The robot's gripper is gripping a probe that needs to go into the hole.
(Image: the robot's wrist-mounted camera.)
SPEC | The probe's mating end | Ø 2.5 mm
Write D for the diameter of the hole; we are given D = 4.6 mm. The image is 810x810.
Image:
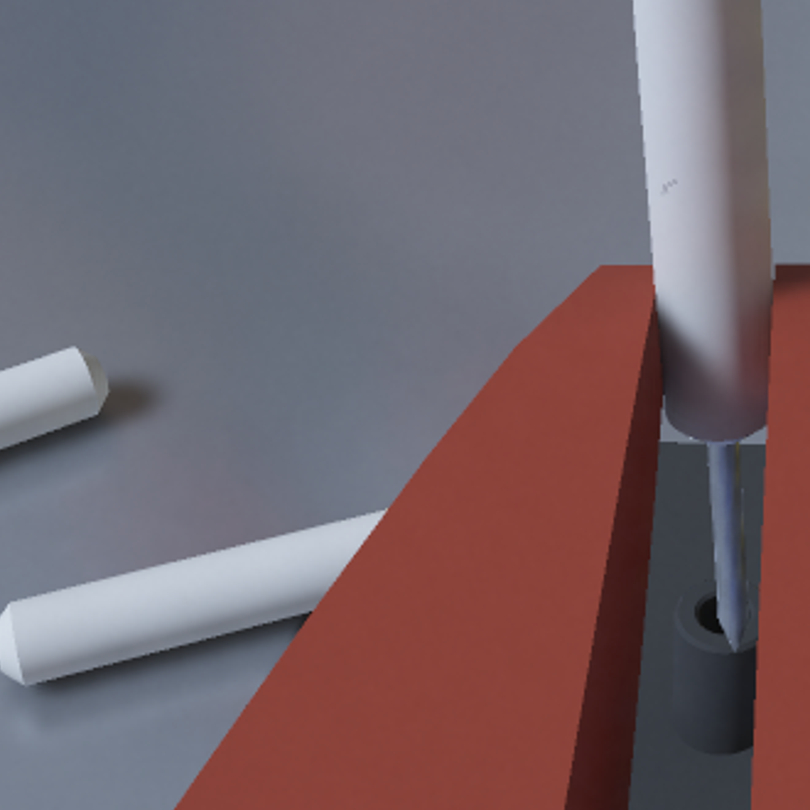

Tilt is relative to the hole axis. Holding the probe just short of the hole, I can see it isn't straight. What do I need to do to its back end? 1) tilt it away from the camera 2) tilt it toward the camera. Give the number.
2
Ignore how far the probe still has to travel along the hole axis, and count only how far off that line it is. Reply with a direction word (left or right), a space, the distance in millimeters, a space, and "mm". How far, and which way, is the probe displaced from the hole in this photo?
right 1.1 mm
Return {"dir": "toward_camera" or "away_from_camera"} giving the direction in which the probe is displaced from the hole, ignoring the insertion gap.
{"dir": "toward_camera"}
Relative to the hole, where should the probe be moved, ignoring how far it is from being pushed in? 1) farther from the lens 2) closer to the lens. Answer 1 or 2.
1
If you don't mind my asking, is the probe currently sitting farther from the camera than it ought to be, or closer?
closer
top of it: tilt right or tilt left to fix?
right
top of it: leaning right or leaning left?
left
